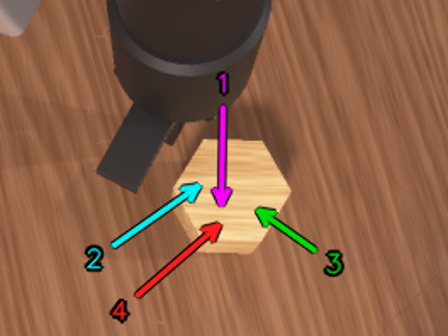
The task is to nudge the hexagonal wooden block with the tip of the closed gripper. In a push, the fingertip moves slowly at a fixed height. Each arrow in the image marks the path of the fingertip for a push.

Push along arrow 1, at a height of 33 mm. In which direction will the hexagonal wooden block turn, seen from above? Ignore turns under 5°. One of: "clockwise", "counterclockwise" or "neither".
counterclockwise
